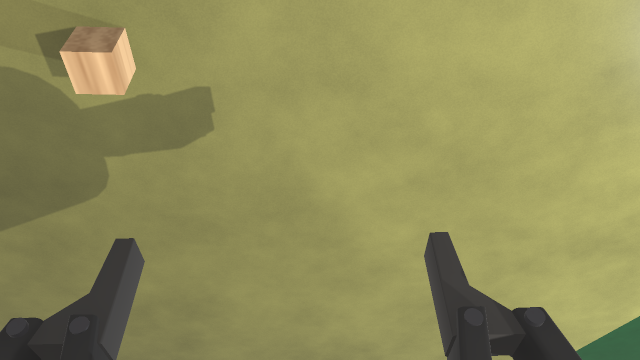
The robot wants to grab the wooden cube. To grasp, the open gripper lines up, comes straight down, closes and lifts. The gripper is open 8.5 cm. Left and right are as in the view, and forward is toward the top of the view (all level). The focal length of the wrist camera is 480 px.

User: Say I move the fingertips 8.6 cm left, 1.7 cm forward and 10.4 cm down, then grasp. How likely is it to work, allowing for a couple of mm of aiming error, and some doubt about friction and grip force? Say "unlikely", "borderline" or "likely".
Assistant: borderline

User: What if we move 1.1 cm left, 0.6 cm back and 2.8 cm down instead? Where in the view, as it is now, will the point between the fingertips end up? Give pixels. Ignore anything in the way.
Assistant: [255, 193]

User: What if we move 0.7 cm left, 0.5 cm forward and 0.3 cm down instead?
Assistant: [258, 228]

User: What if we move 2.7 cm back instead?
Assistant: [287, 295]

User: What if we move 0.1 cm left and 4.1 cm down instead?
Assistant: [285, 154]
